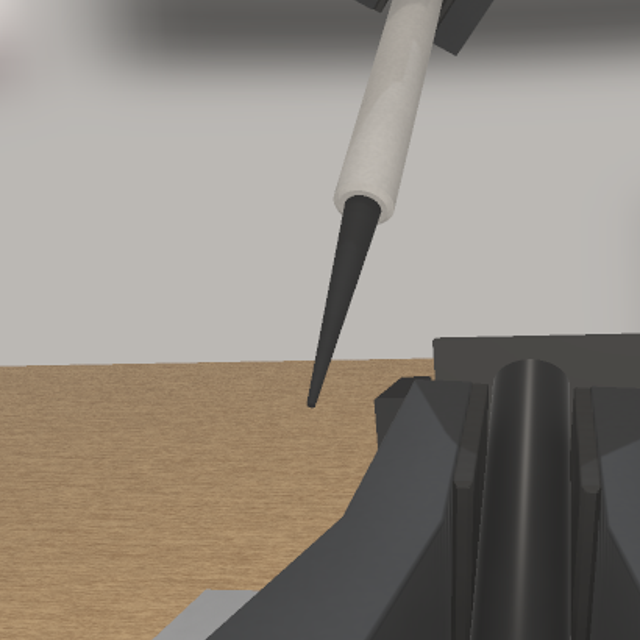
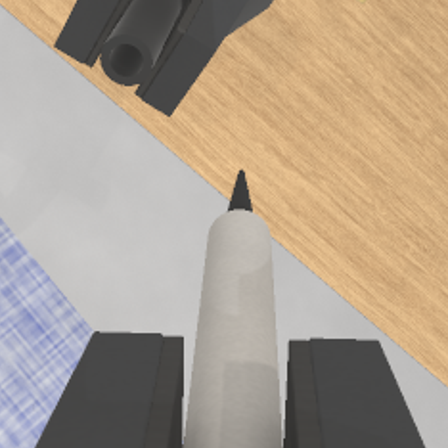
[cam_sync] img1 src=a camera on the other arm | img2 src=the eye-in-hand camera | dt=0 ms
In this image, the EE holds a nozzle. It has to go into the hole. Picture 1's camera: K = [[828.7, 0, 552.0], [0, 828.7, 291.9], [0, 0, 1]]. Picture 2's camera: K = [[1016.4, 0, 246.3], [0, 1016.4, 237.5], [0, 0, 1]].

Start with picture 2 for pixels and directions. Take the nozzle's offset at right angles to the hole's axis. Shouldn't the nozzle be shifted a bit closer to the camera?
Yes
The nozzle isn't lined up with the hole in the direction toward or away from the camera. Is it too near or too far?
Too far
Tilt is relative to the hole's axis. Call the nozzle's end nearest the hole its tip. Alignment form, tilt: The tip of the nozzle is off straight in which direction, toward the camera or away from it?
The tip is off straight by 10° away from the camera.
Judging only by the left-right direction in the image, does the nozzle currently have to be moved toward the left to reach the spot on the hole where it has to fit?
Yes
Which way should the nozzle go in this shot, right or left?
It should go left.
